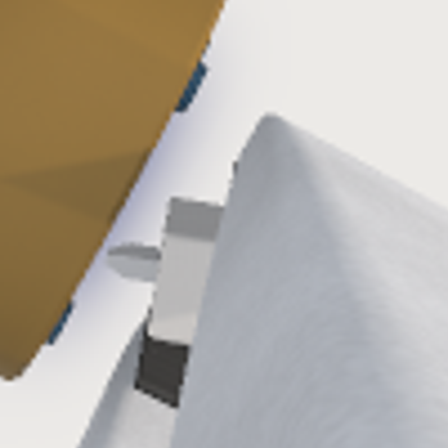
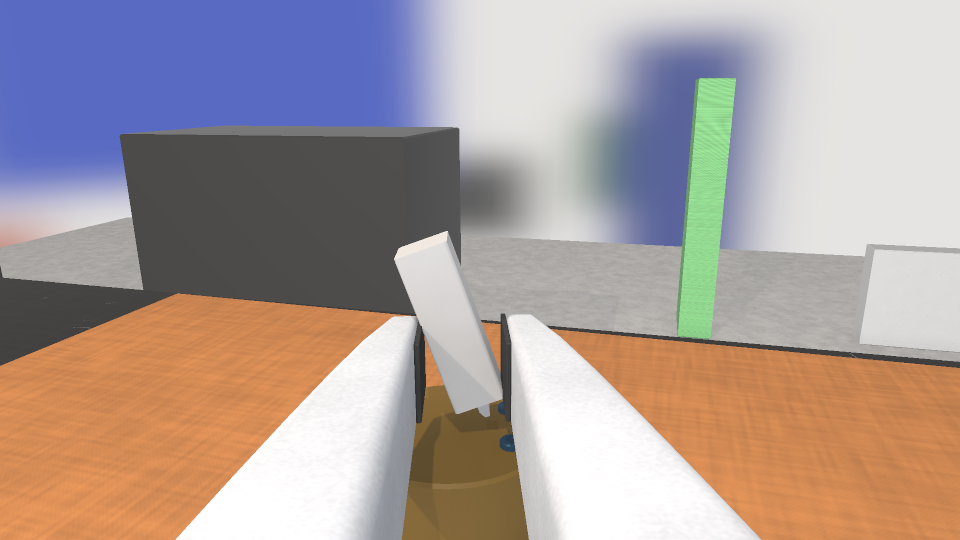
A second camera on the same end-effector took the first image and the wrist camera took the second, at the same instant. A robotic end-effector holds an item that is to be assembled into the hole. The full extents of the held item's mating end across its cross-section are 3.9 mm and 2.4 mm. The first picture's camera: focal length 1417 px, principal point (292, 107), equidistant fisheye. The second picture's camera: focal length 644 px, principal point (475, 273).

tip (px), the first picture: (106, 256)
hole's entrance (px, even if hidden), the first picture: (78, 252)
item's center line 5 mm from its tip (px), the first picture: (154, 265)
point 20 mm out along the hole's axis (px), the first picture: (246, 340)
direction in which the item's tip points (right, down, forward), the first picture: [-0.98, -0.17, -0.08]
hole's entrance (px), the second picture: (492, 424)
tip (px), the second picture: (487, 415)
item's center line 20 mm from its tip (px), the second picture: (458, 339)
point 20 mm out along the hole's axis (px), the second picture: (492, 345)
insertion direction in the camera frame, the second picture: [0.01, 0.96, 0.27]
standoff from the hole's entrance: 2.7 mm
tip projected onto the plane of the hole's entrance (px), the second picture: (487, 425)
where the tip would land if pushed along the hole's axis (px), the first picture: (83, 244)
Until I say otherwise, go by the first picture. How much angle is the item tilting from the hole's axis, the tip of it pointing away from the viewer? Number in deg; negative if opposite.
6
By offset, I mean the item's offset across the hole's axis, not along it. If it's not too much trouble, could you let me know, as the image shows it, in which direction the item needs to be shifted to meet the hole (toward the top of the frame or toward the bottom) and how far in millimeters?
Toward the bottom of the frame, 1.0 mm
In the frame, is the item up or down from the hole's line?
It's up from the line in the frame.
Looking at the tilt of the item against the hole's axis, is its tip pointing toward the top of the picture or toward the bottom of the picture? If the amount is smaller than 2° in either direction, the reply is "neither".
down
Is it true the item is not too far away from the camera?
Yes
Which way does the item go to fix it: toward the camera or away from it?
Away from the camera, 0.7 mm.
